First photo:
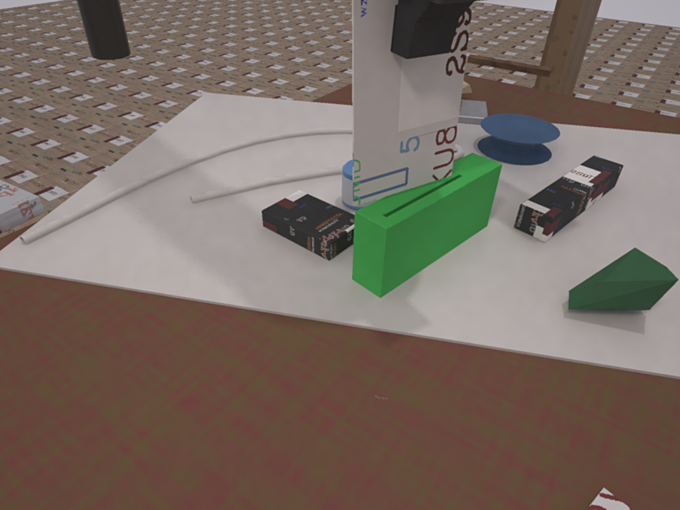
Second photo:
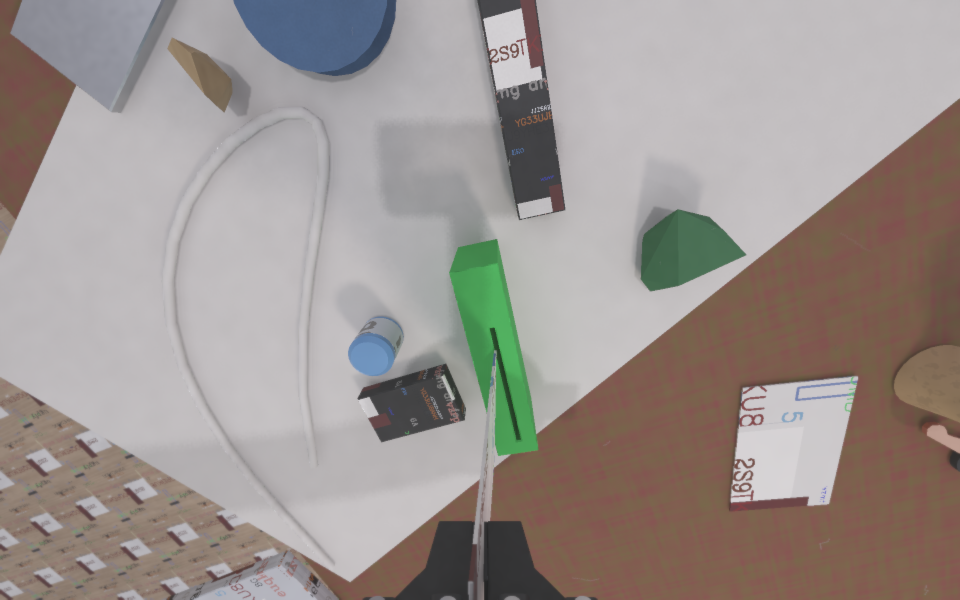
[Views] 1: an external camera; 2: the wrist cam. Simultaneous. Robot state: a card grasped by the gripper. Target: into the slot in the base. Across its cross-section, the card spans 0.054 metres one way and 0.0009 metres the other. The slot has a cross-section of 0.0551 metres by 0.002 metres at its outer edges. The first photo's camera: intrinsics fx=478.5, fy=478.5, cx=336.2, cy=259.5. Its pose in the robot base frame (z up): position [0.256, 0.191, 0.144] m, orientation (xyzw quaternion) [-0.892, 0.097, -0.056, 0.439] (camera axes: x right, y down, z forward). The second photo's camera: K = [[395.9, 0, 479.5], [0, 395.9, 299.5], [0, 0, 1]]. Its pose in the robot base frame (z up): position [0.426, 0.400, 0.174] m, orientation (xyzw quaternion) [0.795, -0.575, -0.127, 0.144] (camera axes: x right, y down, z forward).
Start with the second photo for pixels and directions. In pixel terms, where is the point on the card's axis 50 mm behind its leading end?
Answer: (485, 514)
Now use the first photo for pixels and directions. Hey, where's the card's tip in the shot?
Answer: (404, 190)
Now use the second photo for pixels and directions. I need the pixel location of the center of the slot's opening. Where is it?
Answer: (506, 388)
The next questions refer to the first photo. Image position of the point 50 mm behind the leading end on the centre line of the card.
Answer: (412, 73)
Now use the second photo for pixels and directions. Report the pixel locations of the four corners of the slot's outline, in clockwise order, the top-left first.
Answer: (489, 329), (494, 328), (521, 440), (516, 440)
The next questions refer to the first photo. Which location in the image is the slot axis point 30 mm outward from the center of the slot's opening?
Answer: (434, 129)
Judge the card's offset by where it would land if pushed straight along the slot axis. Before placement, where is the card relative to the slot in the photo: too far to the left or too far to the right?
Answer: It's too far to the left.
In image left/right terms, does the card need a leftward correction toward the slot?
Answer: No
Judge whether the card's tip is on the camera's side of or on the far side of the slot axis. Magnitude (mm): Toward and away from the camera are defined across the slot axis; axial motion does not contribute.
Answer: Camera's side, 2.1 mm
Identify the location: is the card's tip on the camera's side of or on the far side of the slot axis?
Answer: Camera's side
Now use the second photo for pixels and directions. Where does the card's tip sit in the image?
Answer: (494, 407)
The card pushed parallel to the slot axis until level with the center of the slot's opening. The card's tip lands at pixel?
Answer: (494, 405)
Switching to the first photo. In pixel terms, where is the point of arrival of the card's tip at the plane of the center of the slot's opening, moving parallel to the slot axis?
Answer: (404, 193)
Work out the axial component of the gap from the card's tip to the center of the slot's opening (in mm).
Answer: 1.6 mm
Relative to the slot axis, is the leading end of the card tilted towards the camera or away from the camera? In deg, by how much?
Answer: Towards, 2°
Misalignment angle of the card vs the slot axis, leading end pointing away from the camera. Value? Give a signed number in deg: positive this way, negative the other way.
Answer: -2
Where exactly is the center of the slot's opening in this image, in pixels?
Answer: (425, 193)
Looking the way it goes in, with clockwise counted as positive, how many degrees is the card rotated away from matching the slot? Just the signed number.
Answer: +13
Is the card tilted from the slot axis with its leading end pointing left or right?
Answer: Right
